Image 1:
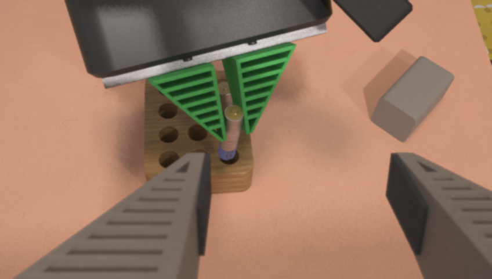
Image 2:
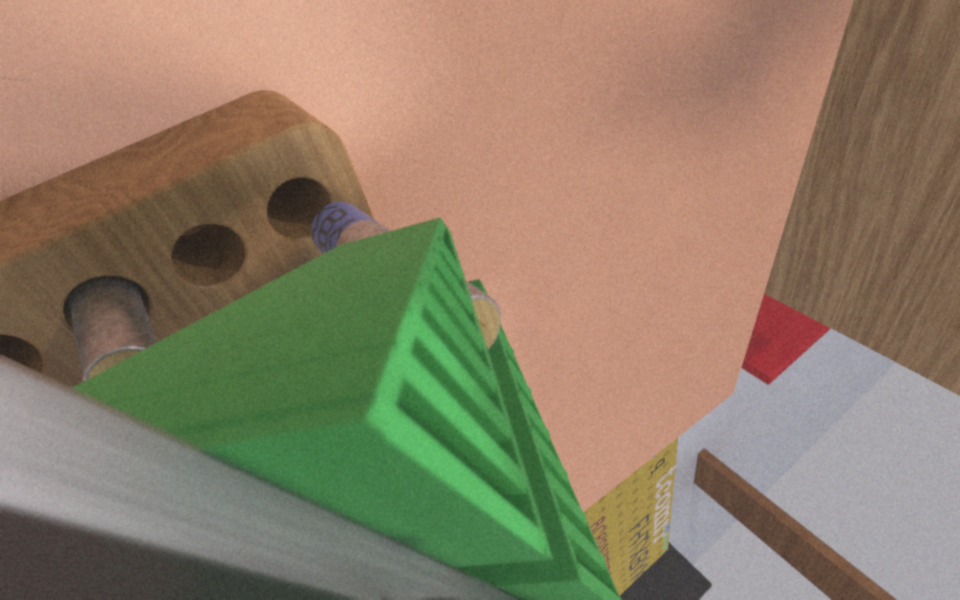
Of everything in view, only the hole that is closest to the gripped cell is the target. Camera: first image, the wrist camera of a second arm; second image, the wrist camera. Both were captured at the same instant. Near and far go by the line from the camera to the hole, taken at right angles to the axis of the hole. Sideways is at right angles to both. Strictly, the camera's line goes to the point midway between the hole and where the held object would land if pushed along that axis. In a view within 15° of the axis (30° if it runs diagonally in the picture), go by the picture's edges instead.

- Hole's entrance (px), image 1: (229, 155)
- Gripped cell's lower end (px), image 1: (226, 152)
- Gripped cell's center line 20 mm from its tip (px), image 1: (229, 135)
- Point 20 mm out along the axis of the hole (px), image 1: (229, 138)
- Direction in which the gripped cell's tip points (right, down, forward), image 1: [-0.13, 0.51, 0.85]
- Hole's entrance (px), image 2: (300, 209)
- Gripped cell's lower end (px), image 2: (337, 228)
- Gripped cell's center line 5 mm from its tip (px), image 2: (348, 236)
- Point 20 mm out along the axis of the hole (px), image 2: (342, 253)
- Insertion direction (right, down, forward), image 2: [-0.57, -0.49, 0.66]
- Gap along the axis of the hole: 9 mm
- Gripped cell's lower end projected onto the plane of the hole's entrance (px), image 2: (319, 210)
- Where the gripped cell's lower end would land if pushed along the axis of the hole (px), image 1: (226, 160)

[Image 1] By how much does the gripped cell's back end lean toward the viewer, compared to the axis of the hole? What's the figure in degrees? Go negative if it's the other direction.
2

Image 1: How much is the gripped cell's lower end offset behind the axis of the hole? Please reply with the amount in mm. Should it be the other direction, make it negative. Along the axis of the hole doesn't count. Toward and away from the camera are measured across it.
-3

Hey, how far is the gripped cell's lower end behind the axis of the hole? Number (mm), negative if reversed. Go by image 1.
-3

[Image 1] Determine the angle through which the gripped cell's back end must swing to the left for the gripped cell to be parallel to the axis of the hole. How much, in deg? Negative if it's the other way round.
5

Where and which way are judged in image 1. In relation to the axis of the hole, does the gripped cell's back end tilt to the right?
Yes

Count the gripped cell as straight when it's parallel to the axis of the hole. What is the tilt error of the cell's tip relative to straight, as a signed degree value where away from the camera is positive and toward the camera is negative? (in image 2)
+4°

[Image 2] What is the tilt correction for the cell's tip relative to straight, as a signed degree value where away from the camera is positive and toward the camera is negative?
-4°
